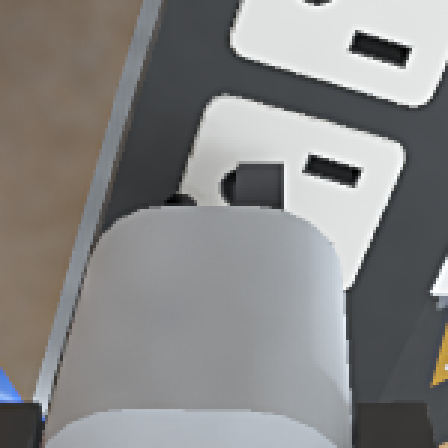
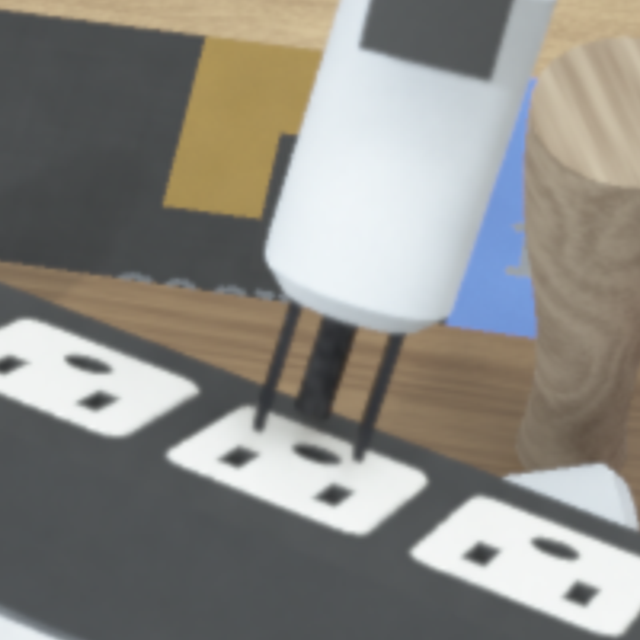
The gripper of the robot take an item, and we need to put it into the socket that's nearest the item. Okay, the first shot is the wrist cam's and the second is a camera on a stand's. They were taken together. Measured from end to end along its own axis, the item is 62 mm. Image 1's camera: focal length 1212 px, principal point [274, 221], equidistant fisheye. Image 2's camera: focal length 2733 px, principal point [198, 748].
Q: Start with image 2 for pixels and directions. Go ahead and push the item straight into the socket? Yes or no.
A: No. Twist the item 18° clockwise, as seen from its back end. Move the item 8.2 mm toward the viewer. Then slide it straight in.
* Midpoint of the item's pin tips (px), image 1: [223, 206]
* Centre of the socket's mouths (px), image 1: [282, 199]
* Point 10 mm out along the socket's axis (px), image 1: [284, 237]
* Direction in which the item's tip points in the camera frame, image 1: [0.01, -0.50, 0.87]
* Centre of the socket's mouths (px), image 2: [300, 465]
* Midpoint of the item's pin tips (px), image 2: [309, 428]
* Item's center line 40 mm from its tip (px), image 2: [409, 117]
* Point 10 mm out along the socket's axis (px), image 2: [323, 390]
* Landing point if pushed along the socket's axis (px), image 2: [304, 443]
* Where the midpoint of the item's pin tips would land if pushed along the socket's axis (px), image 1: [223, 199]
